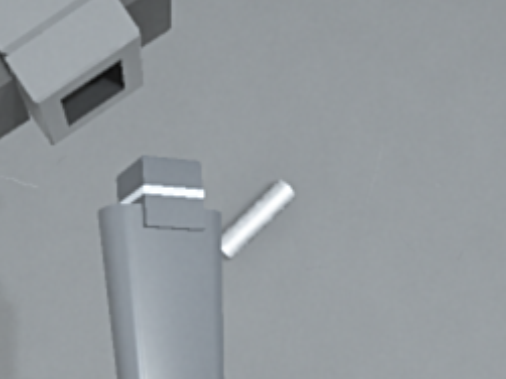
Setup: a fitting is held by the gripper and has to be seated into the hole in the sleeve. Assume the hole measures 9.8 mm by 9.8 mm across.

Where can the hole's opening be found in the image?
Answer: (93, 93)
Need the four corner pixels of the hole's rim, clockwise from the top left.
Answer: (59, 99), (121, 58), (125, 88), (68, 126)
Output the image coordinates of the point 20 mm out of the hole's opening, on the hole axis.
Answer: (175, 214)
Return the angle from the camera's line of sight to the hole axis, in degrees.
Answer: 69.1
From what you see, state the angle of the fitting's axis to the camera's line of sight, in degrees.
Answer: 71.8
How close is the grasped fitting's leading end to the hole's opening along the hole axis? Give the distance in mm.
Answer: 14 mm
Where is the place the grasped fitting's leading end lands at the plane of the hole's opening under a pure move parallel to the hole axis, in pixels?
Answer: (99, 81)
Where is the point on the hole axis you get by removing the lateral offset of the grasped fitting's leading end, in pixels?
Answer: (151, 178)
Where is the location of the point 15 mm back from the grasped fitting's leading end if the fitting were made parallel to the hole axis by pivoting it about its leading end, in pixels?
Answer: (220, 260)
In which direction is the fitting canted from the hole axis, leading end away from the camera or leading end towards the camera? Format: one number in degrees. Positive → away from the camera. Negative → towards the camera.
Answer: 5.6
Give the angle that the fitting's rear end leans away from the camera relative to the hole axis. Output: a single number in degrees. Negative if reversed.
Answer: -5.6
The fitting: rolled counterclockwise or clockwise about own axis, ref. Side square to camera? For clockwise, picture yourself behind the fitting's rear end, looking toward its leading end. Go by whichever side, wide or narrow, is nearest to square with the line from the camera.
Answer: Clockwise
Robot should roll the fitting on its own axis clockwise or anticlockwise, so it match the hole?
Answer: anticlockwise
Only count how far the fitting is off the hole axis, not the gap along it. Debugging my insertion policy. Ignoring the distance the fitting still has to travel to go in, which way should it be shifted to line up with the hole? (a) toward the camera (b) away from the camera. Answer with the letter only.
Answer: b
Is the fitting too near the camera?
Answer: Yes
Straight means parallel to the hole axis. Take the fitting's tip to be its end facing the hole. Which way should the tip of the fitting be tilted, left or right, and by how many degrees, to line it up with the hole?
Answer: Left, 29.7 degrees
